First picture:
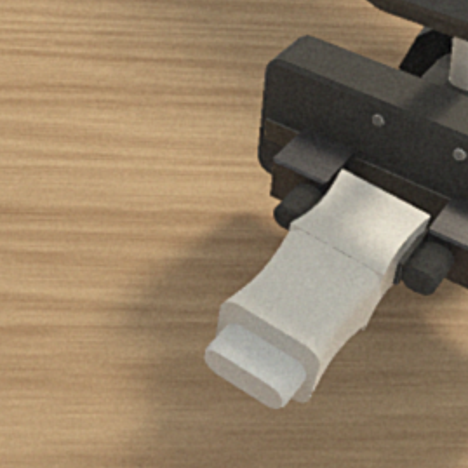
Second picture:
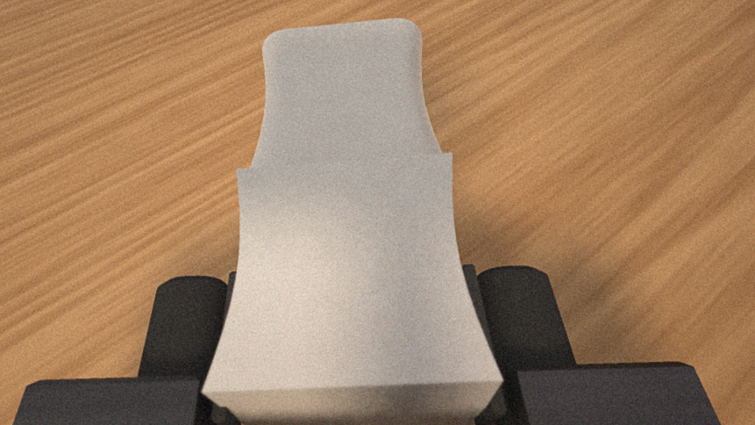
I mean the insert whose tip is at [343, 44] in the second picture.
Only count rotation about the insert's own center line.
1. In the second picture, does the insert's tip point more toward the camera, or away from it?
away
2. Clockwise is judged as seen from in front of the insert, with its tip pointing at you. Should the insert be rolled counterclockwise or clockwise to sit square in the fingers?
counterclockwise
